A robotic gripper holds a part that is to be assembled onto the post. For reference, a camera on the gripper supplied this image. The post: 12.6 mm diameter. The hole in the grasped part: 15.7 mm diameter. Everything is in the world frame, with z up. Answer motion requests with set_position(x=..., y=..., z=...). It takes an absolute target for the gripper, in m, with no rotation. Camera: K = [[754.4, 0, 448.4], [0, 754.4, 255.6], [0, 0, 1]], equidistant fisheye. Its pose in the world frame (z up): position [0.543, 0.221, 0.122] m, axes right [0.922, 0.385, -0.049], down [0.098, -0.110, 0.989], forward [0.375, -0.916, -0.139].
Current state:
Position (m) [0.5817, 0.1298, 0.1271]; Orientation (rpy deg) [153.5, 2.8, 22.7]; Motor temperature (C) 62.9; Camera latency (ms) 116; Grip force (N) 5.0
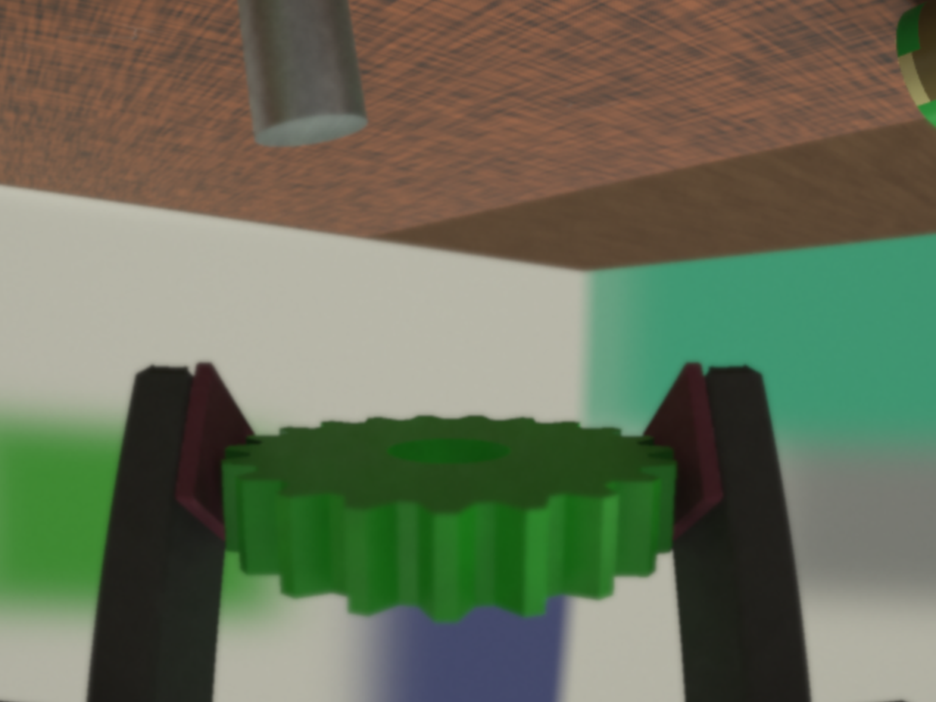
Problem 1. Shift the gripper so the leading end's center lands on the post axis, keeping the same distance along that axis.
set_position(x=0.5690, y=0.1395, z=0.1303)

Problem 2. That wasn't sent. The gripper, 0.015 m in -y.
set_position(x=0.5817, y=0.1148, z=0.1271)
